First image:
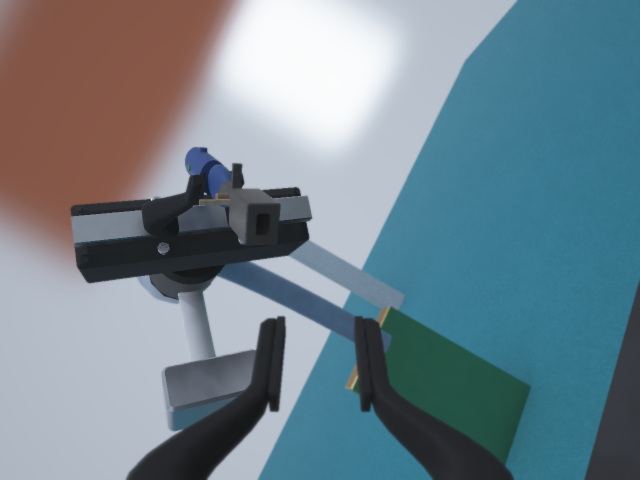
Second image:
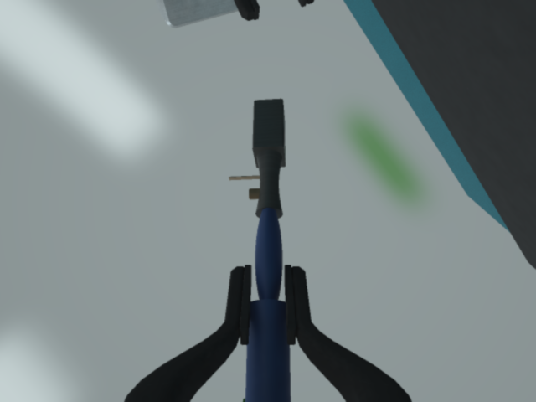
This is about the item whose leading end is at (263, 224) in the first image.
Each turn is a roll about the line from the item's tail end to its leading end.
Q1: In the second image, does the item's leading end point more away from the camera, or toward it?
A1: Away

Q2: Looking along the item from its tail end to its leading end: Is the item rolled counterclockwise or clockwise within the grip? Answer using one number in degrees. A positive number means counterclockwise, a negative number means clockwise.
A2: 5

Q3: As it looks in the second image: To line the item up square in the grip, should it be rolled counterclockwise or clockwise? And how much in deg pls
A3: 5° clockwise

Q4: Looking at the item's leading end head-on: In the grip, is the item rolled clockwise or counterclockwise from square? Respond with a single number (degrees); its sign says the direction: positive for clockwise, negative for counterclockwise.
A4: 5
